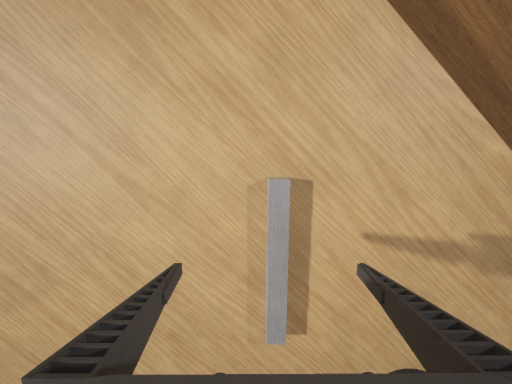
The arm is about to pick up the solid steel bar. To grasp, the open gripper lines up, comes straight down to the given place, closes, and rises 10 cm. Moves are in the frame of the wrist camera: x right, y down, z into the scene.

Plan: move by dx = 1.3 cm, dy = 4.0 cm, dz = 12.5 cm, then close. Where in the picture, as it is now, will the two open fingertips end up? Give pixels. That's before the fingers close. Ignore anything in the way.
(229, 272) and (323, 272)

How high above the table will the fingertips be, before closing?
1.1 cm

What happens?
It's held firmly, and lifts cleanly.

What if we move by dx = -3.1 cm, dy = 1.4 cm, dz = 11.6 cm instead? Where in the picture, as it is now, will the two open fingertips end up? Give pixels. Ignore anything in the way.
(183, 248) and (280, 248)

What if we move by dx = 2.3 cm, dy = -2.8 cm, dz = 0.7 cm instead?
(225, 215) and (392, 216)

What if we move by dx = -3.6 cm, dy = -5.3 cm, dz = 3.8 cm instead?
(144, 175) and (283, 176)

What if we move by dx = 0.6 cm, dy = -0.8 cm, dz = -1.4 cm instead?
(187, 261) and (379, 261)

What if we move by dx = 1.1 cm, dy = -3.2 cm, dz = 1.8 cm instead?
(208, 206) and (363, 207)

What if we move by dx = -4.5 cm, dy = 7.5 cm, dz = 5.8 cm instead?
(144, 345) and (269, 344)

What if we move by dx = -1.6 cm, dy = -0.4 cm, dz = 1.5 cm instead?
(163, 254) and (321, 254)

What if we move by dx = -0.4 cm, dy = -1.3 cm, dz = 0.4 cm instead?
(176, 242) and (346, 242)
